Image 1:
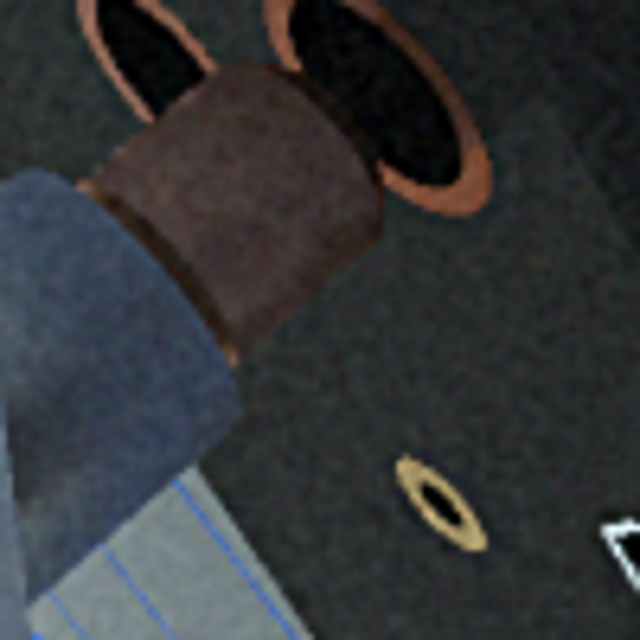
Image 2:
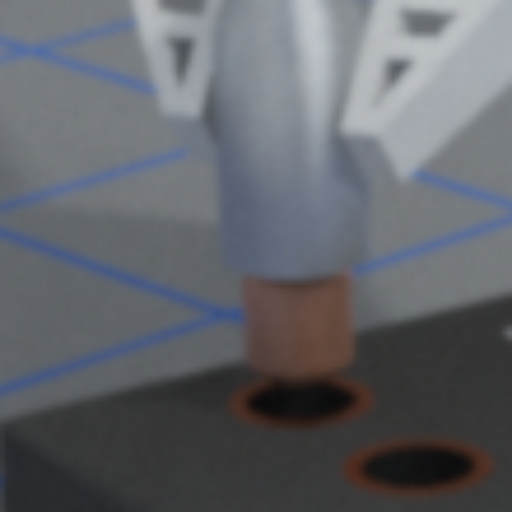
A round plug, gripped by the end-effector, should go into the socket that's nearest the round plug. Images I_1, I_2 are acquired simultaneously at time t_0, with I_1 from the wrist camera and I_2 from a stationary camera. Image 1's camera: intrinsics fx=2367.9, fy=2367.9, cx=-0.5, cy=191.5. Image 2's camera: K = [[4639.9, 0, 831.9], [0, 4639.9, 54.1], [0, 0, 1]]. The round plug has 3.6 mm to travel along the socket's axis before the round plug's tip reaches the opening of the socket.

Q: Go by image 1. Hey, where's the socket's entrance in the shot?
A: (374, 92)
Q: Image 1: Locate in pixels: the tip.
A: (324, 132)
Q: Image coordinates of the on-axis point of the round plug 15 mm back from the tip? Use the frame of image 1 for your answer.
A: (111, 312)
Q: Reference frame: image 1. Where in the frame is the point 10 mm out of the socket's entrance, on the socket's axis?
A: (235, 209)
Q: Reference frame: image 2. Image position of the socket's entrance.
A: (301, 401)
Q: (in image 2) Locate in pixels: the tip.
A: (300, 371)
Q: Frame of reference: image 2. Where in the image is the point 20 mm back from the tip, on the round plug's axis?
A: (294, 202)
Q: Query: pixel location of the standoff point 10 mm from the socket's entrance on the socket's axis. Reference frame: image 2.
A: (298, 317)
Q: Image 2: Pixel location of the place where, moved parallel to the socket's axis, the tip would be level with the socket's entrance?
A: (301, 401)
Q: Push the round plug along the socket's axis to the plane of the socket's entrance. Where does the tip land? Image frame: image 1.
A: (372, 90)
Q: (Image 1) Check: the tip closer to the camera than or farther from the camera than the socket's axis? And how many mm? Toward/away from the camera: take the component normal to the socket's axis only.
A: 0.0 mm
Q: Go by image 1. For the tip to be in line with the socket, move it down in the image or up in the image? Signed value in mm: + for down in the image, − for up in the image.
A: 0.1
